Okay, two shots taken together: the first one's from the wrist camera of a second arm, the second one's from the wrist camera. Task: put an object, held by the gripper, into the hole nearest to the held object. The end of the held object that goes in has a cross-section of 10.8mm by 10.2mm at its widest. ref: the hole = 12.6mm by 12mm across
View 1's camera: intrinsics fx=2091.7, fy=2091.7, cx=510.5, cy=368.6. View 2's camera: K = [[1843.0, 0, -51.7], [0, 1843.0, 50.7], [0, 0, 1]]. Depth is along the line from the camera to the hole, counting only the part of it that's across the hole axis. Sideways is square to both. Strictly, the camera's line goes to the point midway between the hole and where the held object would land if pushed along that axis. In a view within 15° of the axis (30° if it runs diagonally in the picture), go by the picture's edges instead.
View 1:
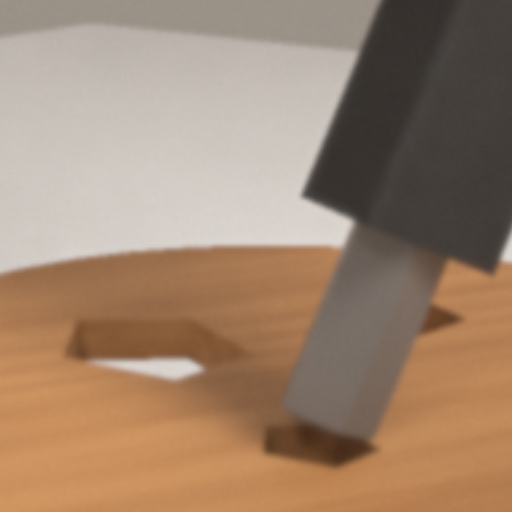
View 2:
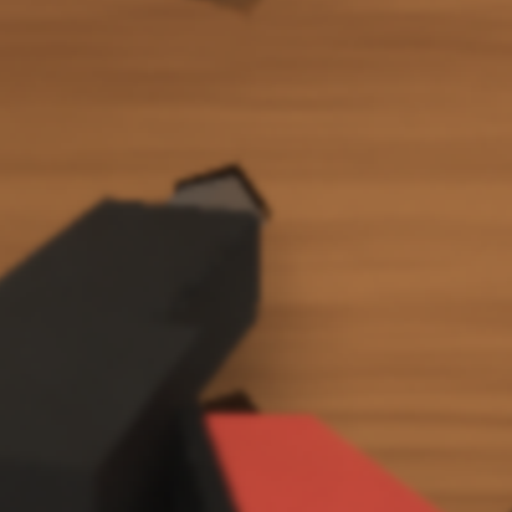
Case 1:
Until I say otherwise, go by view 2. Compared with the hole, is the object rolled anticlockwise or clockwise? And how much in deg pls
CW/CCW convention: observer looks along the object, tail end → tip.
0 deg
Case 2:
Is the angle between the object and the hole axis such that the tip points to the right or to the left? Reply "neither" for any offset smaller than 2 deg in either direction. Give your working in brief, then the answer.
Tip at [220, 217]
50 mm back along its center line: [94, 342]
If it were straight, that would be at [299, 350]
The difference has a component of 172.5 px to the left
At about 10.76 px/mm, that's 172.5 / 10.76 = 16.0 mm
Its tail end leans asin(16.0 / 50) = 19° that way, so its tip points to the right
Final answer: Right
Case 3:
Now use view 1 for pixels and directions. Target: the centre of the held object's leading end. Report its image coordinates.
[322, 421]
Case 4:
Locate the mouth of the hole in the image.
[317, 444]
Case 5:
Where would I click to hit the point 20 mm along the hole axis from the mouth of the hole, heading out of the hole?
[334, 256]
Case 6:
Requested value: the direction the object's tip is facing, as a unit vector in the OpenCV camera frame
[-0.38, 0.92, 0.06]
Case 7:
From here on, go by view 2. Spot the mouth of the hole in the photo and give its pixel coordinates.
[218, 213]
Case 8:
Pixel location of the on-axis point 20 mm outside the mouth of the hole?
[245, 258]
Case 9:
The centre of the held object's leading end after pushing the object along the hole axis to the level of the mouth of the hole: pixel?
[216, 212]
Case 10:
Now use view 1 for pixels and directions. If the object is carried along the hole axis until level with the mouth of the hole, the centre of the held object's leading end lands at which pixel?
[319, 444]
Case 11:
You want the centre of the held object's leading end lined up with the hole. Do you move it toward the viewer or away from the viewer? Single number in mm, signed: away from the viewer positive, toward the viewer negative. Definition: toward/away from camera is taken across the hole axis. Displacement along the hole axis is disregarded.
0.0
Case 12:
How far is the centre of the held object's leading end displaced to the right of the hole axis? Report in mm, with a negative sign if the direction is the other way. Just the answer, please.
0.3
